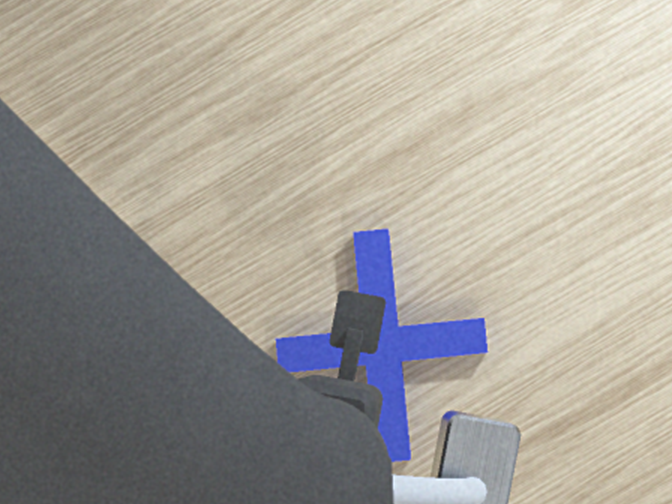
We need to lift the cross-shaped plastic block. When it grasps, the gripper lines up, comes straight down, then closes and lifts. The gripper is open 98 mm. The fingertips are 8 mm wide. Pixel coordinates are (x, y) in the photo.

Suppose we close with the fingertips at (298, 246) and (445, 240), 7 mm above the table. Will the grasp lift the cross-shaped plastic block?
Yes
